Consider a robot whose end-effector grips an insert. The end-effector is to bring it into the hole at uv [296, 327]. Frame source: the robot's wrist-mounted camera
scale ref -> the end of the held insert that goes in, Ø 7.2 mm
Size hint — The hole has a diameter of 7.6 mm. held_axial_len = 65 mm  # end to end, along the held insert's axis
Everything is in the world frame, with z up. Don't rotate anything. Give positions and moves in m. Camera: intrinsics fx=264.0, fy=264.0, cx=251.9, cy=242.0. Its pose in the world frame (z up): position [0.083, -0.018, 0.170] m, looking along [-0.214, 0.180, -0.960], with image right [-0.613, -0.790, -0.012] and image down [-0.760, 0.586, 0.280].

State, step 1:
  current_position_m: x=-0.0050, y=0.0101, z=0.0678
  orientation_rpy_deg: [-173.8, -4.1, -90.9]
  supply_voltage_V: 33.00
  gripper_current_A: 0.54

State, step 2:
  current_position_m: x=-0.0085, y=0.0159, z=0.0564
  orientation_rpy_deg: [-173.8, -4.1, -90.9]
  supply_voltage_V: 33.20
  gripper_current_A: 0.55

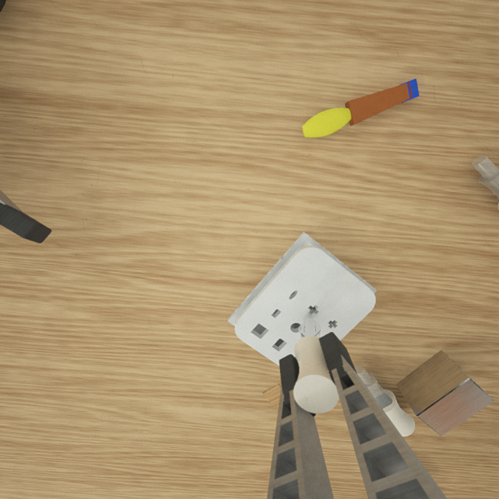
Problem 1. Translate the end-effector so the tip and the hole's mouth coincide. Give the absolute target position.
x=-0.0106, y=0.0271, z=0.0537

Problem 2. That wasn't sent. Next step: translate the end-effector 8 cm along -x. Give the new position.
x=-0.0885, y=0.0159, z=0.0564
